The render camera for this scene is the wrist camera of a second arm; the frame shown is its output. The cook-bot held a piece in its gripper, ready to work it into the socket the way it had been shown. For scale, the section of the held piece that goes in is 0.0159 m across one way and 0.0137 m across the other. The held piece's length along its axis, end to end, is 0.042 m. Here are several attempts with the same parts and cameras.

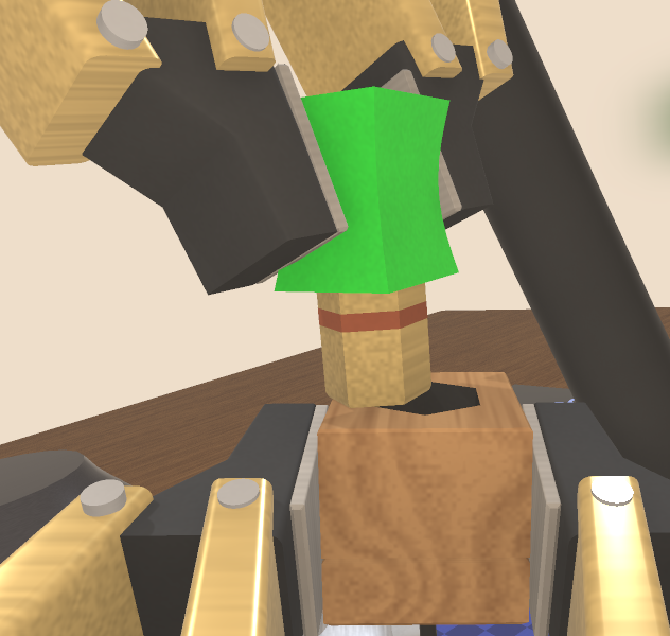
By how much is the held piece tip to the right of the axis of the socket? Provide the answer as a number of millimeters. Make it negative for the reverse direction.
-6.9
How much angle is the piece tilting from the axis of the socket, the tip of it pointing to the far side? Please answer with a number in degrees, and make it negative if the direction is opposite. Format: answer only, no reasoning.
0
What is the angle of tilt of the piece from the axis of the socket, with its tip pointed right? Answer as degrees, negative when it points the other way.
+3
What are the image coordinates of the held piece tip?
(379,393)
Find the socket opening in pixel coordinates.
(424,396)
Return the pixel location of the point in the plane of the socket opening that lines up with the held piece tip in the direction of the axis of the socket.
(379,396)

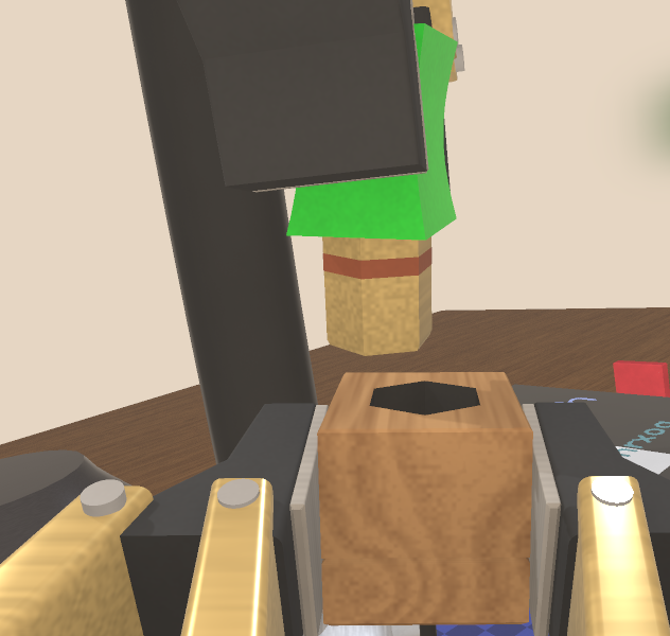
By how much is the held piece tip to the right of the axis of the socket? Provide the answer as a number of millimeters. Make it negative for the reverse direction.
-6.5
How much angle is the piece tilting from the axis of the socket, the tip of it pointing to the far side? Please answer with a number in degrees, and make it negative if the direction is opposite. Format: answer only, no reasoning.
+6
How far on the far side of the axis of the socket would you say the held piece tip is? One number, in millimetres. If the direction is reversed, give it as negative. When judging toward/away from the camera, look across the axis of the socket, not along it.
+0.4
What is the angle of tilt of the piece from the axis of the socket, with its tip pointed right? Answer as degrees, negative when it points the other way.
0
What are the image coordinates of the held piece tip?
(380,340)
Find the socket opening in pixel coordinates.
(424,396)
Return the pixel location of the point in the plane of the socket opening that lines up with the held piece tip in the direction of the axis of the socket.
(381,396)

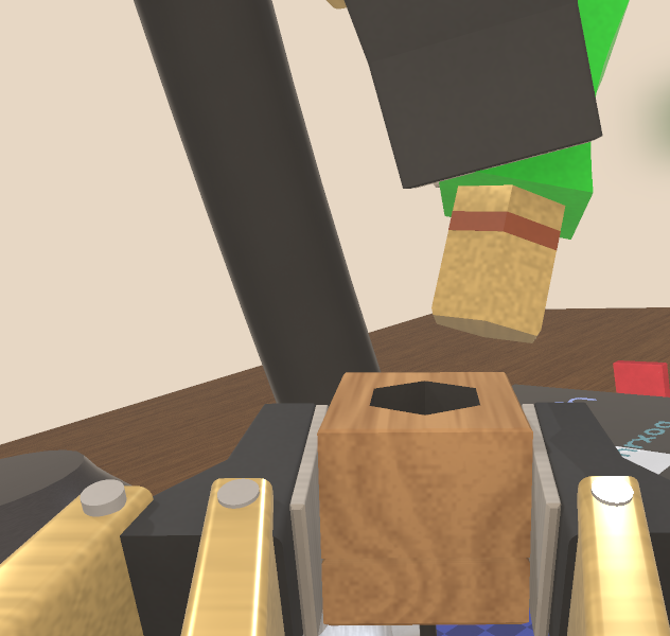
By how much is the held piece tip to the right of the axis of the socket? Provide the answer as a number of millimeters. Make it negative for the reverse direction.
+8.2
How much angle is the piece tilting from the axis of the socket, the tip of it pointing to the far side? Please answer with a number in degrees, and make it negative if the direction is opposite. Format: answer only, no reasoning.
-18
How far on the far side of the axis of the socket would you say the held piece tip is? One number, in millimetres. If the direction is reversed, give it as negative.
-12.6
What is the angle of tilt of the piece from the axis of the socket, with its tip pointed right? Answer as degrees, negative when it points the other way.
-12
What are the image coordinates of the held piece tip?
(484,329)
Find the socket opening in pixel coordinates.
(424,396)
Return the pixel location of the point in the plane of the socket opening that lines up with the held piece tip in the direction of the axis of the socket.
(483,423)

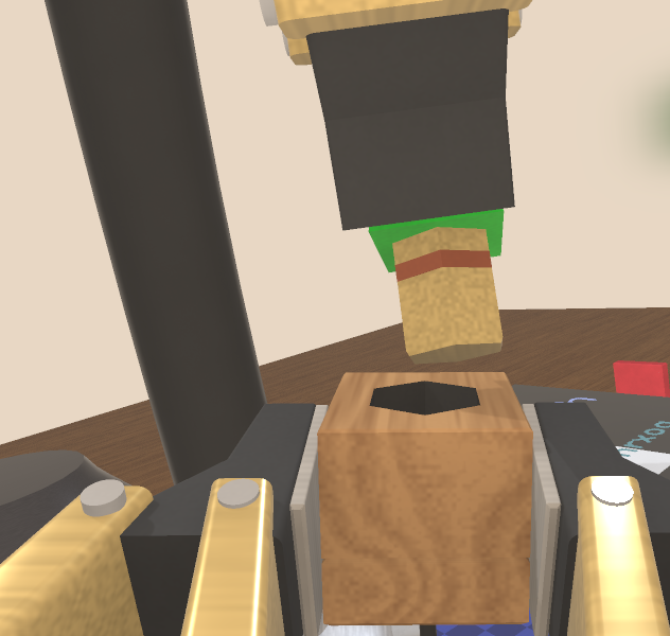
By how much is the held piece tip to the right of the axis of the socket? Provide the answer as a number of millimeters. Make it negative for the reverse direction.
+4.6
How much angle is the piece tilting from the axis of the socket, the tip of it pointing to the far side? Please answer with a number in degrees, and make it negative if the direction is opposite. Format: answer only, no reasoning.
-23
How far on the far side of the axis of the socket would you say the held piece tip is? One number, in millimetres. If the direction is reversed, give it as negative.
-1.8
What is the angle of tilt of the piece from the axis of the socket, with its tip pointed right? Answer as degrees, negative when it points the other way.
+8
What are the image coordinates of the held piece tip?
(456,353)
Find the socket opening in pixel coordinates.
(424,396)
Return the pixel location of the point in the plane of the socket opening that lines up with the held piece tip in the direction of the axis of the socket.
(456,399)
